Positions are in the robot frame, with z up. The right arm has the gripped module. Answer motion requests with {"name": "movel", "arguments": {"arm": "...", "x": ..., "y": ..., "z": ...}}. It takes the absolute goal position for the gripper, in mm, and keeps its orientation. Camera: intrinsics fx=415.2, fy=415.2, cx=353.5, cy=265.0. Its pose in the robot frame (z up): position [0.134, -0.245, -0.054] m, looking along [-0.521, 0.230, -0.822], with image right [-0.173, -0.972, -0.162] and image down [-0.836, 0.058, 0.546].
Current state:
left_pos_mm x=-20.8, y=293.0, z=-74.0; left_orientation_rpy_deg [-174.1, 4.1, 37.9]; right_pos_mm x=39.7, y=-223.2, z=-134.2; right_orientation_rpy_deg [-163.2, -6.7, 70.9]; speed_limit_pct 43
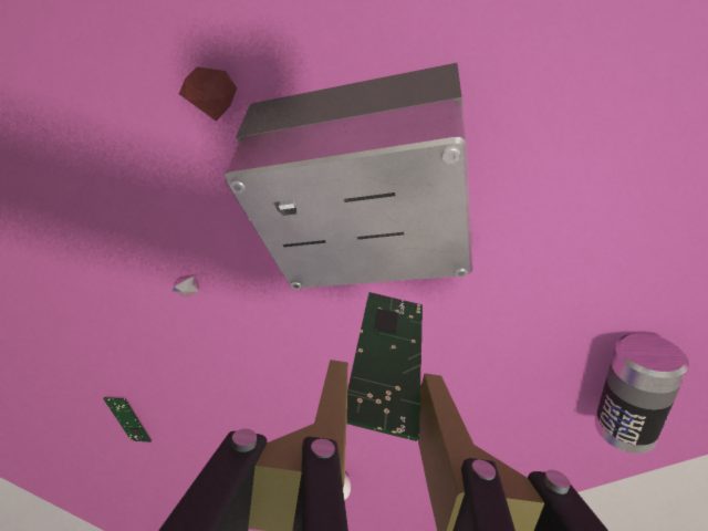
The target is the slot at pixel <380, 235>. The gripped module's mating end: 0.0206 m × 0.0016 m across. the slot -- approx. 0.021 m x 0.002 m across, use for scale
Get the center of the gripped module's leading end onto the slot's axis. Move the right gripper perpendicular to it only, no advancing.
{"name": "movel", "arguments": {"arm": "right", "x": 37.0, "y": -215.2, "z": -135.0}}
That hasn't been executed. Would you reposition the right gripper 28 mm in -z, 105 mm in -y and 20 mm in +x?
{"name": "movel", "arguments": {"arm": "right", "x": 59.7, "y": -328.2, "z": -162.2}}
